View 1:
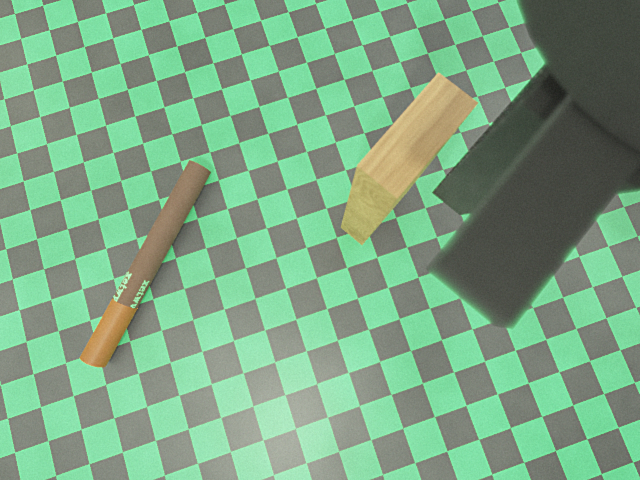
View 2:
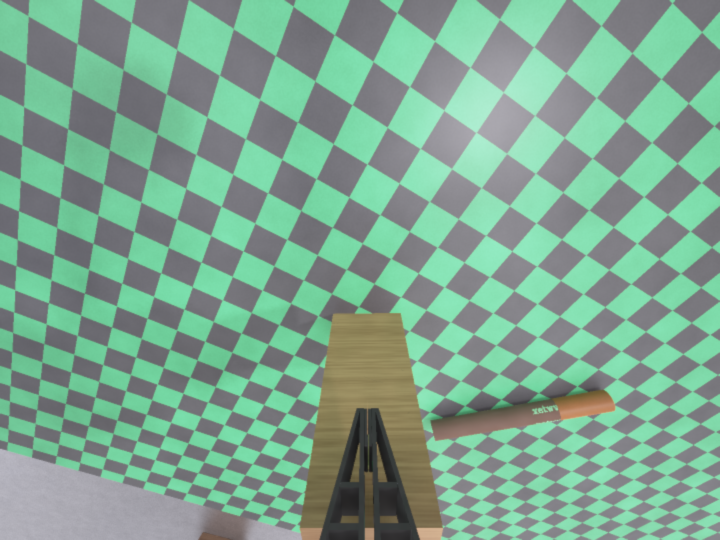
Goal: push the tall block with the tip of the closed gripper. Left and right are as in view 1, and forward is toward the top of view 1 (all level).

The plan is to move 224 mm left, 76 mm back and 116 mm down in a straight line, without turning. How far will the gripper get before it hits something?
About 18 mm
